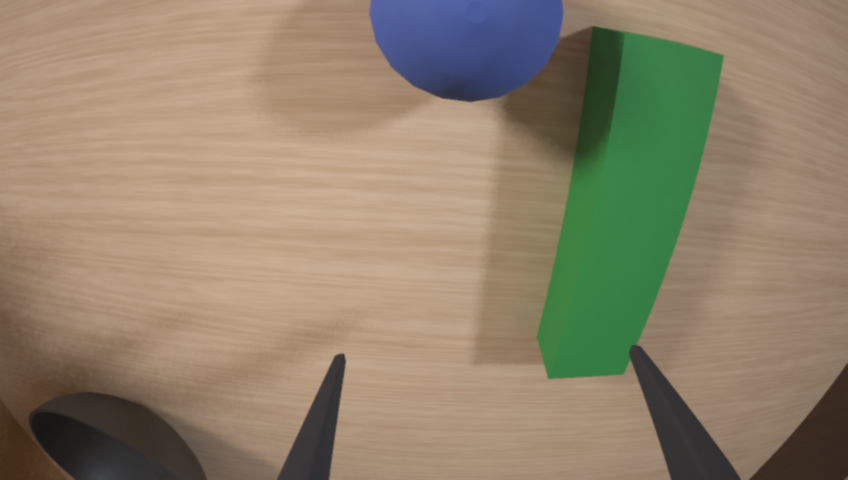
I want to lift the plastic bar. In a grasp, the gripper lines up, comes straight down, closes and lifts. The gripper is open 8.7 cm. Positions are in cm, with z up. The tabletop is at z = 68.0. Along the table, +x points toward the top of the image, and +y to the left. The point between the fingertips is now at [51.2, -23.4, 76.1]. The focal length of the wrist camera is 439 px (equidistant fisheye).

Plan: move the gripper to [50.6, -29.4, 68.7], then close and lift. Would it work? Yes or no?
Yes

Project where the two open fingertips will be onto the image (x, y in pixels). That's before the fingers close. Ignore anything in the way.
[508, 244] and [678, 242]
